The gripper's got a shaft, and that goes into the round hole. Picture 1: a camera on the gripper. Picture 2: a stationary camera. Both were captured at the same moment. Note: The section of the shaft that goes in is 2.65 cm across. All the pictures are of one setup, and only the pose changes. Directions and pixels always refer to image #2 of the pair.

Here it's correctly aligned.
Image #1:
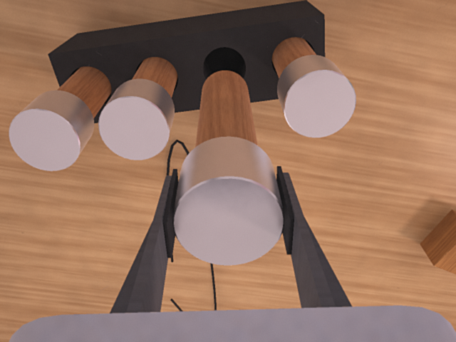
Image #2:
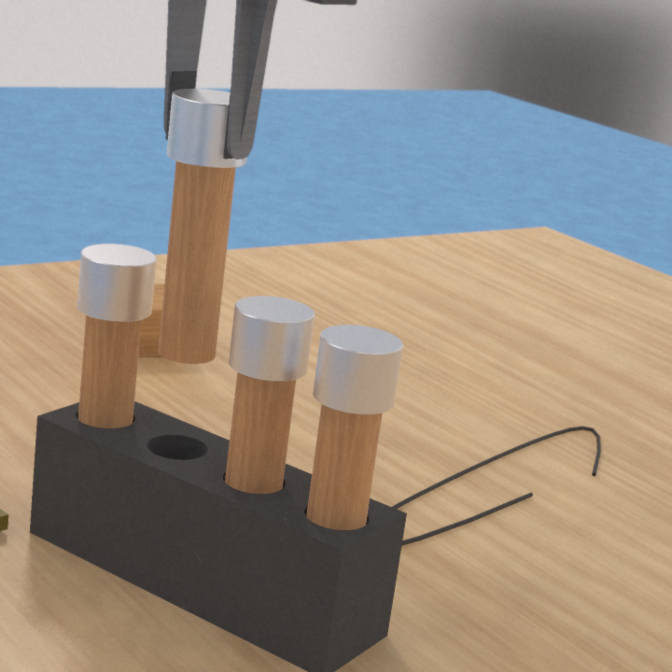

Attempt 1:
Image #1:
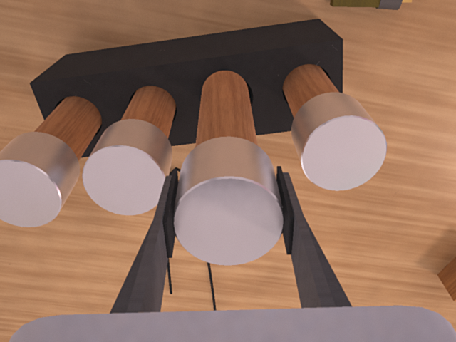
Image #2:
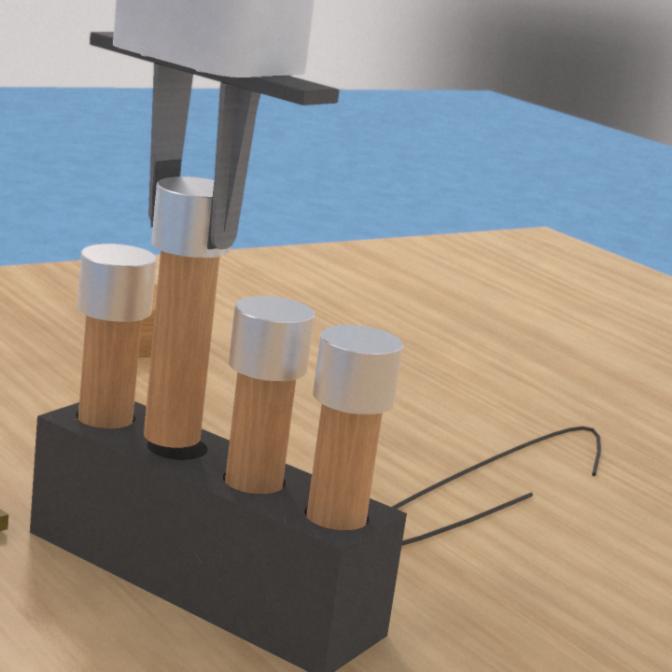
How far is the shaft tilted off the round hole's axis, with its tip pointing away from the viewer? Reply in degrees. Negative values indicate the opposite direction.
0

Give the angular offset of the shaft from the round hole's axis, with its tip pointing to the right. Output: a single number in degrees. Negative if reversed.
0

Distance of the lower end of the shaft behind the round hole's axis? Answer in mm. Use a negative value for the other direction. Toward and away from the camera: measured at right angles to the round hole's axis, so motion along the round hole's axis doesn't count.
-6.1

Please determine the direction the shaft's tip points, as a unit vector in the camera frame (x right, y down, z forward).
[-0.13, 0.94, 0.32]

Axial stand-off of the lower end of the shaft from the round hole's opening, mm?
8.2 mm

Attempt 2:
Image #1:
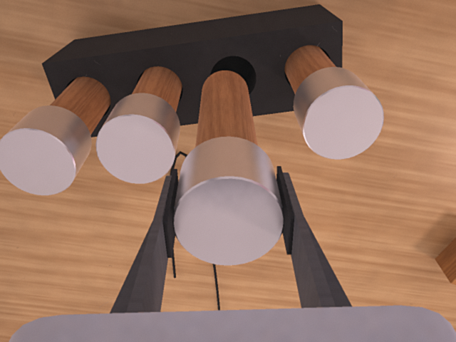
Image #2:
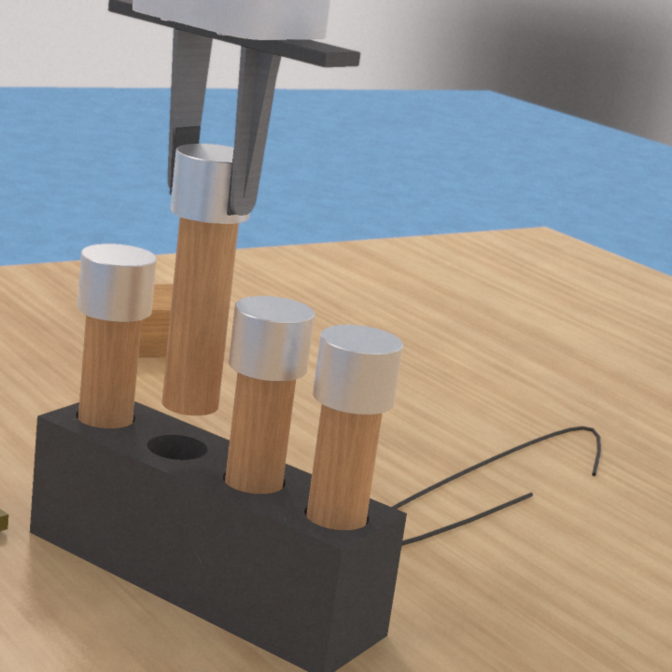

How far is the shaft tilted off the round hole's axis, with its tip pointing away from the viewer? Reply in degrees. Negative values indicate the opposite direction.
0

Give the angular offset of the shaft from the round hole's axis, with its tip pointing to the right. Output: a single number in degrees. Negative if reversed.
0

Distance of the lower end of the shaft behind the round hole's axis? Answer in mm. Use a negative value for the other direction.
-3.3

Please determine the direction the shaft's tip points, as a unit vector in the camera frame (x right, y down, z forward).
[-0.13, 0.94, 0.32]

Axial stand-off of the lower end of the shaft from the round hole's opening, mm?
23.6 mm

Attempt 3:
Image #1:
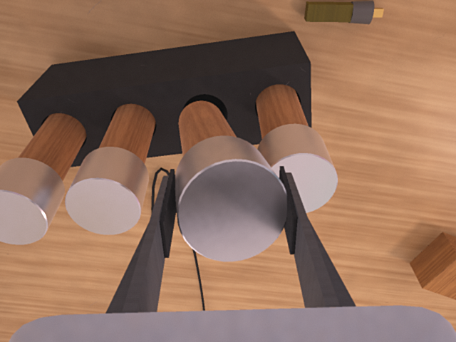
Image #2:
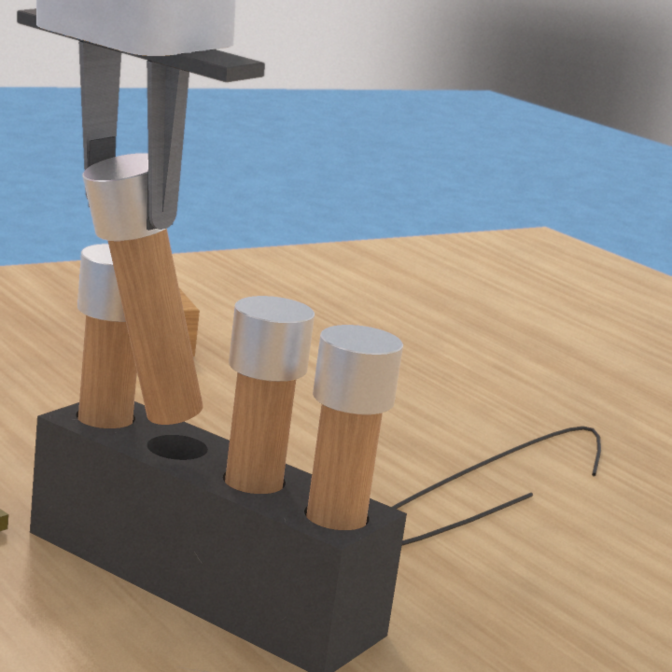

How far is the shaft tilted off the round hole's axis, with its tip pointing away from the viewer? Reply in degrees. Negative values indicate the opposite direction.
+5

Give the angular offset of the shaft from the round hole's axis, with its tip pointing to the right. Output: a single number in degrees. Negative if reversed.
+16

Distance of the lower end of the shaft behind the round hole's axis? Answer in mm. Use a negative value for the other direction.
-4.6

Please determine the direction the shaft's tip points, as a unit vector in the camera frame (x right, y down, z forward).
[0.14, 0.90, 0.41]

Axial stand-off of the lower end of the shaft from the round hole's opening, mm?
20.4 mm

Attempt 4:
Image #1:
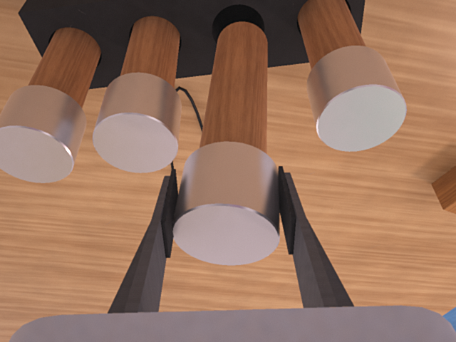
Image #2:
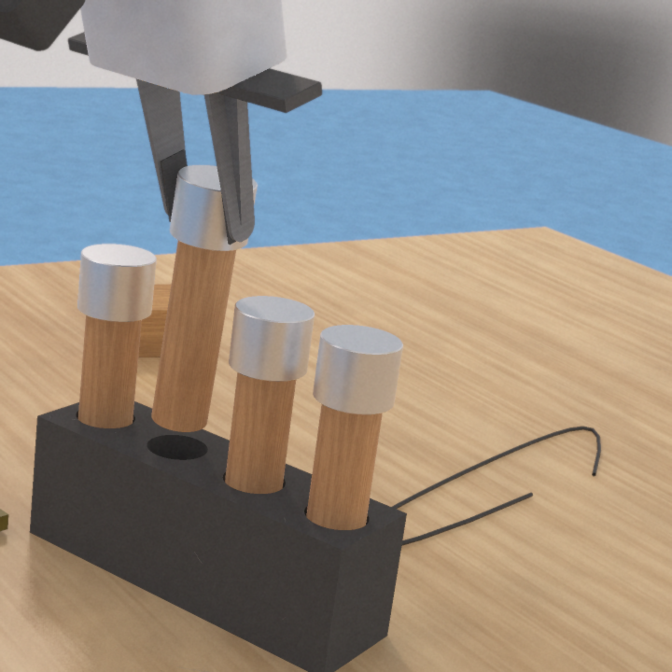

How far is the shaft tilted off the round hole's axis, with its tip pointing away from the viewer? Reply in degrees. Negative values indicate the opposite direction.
+4

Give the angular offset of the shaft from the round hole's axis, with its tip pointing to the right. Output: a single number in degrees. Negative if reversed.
-3

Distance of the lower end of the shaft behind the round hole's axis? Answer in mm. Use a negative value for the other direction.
+2.0

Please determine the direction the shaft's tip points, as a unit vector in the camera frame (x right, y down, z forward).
[-0.18, 0.90, 0.39]

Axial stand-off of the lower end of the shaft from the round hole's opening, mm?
13.9 mm

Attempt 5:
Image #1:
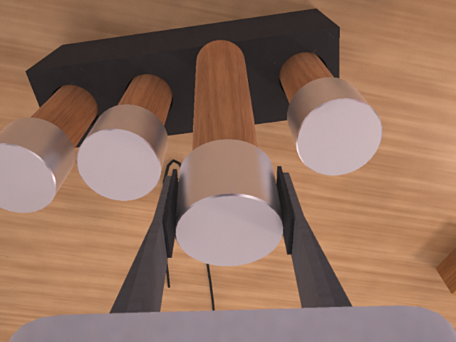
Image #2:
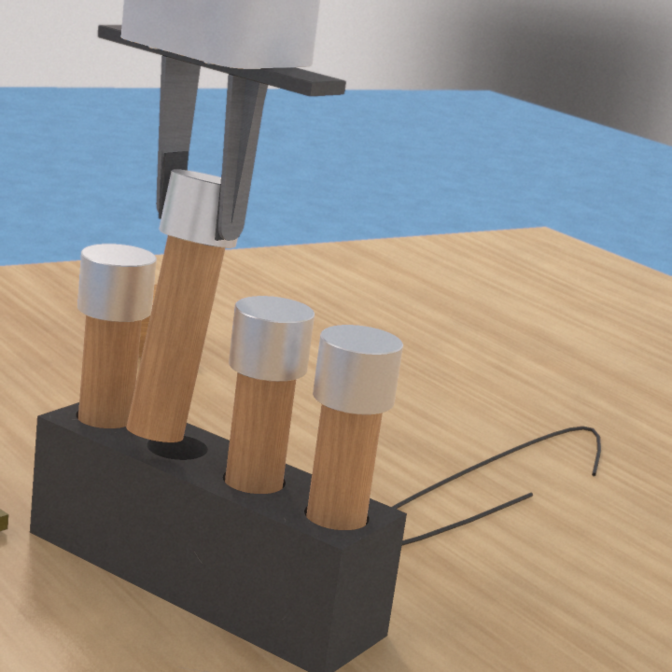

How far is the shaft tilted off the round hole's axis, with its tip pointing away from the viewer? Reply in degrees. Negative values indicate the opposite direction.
-8

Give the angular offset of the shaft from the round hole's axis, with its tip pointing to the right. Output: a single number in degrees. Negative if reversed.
-7

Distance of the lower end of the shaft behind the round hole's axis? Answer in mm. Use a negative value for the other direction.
-14.2

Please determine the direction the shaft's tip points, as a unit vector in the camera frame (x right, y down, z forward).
[-0.23, 0.96, 0.17]

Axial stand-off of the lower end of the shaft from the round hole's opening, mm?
12.5 mm
